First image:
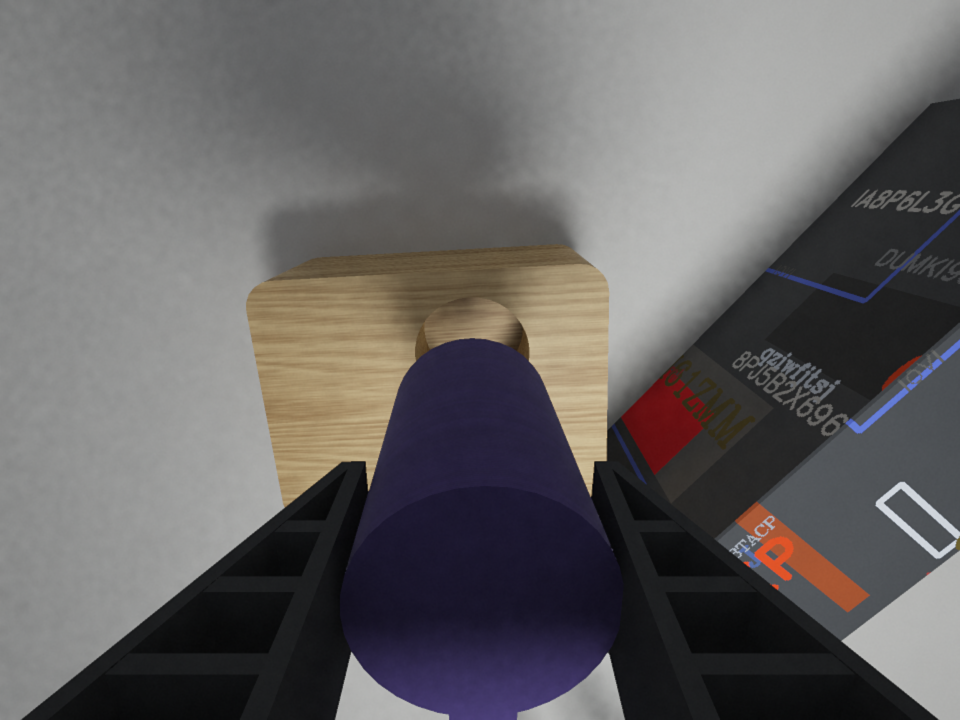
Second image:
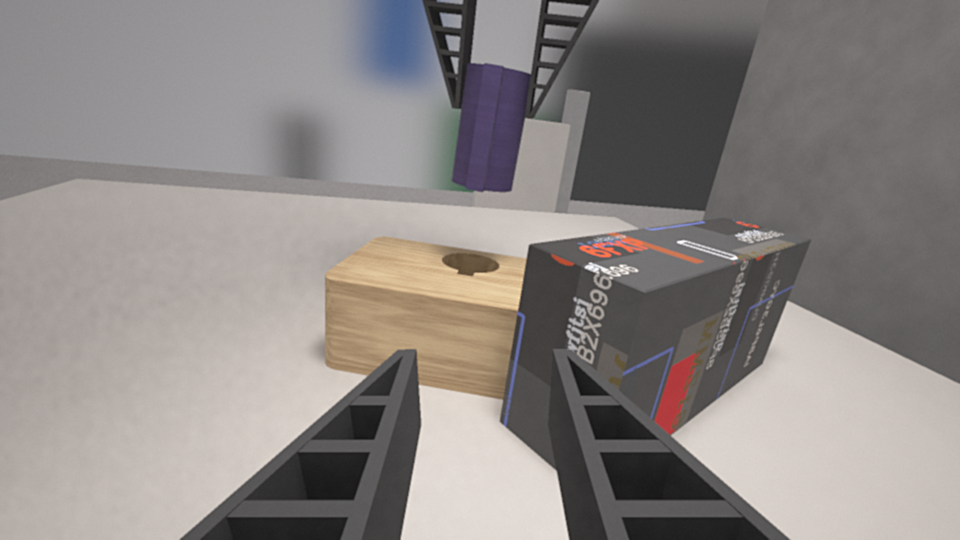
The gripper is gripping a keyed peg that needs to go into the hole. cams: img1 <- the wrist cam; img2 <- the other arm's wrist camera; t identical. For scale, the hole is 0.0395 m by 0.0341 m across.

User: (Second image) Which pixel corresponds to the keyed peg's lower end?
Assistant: (481, 184)
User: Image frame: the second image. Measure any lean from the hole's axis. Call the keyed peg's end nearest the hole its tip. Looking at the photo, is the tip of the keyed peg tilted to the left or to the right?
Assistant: To the left.
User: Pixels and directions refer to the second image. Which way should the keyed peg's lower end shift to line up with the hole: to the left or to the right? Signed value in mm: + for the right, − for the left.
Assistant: -1
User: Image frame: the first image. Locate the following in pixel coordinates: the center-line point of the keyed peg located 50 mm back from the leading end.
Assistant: (480, 563)
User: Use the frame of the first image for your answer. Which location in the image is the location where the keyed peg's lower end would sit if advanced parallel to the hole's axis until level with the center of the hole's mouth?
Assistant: (474, 350)
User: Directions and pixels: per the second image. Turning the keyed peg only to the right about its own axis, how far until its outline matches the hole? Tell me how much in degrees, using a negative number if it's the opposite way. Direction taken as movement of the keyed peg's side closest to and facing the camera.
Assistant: +3.2
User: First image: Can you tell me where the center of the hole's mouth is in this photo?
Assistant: (472, 353)
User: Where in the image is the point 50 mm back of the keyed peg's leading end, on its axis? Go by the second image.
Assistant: (497, 88)
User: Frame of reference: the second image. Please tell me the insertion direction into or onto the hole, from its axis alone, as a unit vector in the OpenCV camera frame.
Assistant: [-0.12, 0.93, 0.34]
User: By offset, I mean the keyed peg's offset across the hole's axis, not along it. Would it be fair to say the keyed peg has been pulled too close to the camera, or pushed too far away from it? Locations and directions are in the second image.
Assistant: pushed
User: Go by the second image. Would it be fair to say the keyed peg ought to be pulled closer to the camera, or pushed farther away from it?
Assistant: pulled
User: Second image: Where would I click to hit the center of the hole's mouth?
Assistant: (470, 262)
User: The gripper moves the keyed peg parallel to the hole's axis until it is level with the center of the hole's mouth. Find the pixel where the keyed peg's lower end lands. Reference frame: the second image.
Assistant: (472, 262)
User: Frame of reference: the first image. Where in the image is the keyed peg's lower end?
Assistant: (472, 412)
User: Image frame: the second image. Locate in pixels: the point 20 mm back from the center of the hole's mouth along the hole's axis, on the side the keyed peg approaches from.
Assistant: (474, 229)
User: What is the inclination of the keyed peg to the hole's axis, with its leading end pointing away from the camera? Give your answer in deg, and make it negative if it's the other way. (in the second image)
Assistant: +0.4
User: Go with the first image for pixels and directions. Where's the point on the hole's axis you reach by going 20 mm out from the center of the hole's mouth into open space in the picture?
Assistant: (471, 376)
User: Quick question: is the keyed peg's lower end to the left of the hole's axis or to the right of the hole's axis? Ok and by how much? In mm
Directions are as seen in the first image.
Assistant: right, 1 mm
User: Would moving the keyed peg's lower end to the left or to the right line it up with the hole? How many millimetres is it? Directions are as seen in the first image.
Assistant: left, 1 mm
